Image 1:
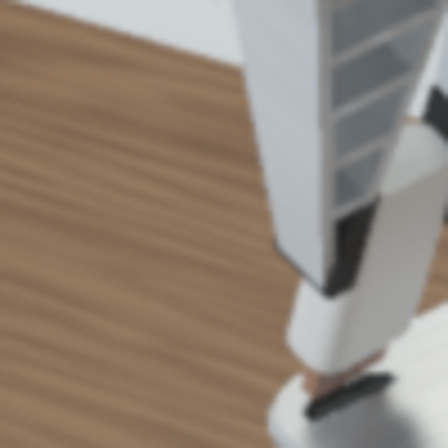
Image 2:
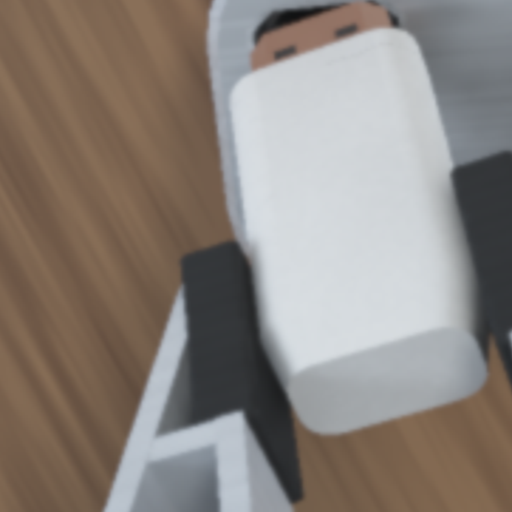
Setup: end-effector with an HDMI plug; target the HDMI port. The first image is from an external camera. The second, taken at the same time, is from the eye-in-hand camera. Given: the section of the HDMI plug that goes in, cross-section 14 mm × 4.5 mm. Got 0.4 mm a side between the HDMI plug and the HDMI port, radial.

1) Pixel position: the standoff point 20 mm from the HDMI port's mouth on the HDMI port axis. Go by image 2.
(301, 82)
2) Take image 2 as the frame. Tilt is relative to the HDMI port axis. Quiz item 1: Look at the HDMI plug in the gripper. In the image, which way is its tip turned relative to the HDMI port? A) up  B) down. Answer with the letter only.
A
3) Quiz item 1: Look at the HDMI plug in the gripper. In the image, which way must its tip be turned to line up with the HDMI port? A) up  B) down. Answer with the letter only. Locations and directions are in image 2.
B
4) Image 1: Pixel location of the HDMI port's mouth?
(347, 393)
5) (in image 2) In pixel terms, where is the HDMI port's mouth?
(325, 31)
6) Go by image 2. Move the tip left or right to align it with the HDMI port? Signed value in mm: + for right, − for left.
0.4
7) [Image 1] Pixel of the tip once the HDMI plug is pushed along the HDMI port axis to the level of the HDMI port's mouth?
(343, 392)
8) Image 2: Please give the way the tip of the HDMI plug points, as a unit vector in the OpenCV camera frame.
[0.01, -0.69, 0.72]
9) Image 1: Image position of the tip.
(338, 371)
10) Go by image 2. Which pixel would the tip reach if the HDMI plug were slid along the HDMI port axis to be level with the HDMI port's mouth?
(321, 24)
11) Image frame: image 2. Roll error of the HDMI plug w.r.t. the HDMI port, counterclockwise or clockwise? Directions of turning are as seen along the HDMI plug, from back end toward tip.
counterclockwise
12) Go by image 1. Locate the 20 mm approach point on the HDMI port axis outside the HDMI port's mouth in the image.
(321, 284)
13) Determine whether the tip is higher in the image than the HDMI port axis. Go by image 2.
yes
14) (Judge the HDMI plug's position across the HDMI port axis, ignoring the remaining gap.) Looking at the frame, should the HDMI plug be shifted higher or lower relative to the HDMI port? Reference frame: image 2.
Lower
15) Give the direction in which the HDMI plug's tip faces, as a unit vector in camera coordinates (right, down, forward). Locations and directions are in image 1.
[-0.32, 0.69, 0.65]
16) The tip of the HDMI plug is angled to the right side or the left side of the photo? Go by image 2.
It is angled to the left side.
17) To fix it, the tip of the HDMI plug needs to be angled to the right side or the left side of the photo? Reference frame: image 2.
It needs to be angled to the right side.
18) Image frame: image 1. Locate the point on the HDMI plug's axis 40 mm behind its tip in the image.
(388, 194)
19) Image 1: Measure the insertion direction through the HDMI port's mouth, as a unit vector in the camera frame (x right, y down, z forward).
[0.07, 0.85, 0.52]
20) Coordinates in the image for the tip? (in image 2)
(317, 33)
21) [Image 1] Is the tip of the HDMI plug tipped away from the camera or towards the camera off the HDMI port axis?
away
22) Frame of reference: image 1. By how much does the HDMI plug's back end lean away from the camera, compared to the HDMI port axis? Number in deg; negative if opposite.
-18.8
